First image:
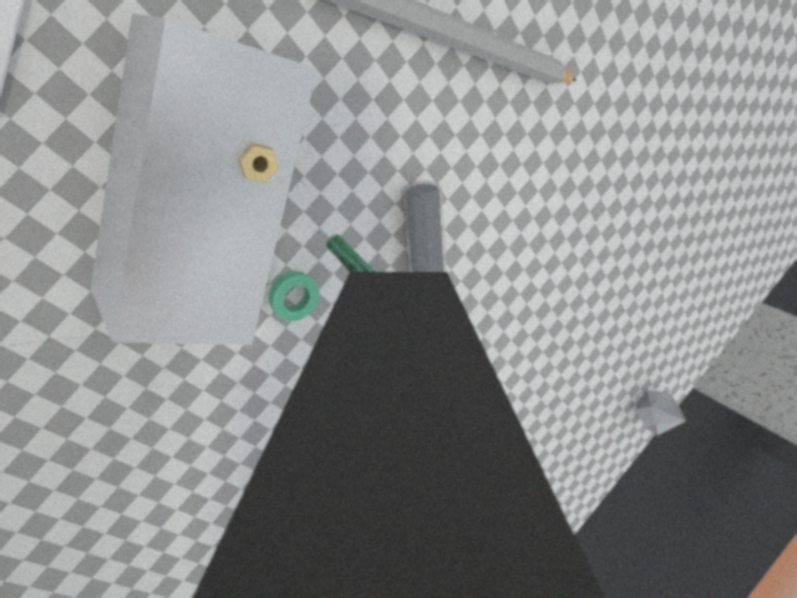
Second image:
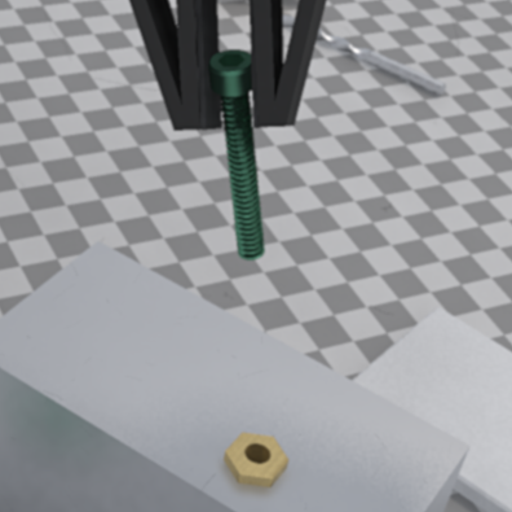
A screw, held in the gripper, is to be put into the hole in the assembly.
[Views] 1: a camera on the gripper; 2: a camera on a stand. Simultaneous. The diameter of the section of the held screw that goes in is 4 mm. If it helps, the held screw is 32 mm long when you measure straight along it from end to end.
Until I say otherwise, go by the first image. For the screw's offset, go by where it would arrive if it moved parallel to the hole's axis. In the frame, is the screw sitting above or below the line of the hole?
Below
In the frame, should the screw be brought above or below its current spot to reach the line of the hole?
Above
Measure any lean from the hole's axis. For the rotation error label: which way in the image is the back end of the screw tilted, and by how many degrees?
Right, 3°
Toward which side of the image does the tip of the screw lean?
Left
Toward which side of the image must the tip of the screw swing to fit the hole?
Right
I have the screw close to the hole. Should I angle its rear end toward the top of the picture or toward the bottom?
Top
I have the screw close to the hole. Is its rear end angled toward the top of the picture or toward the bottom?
Bottom
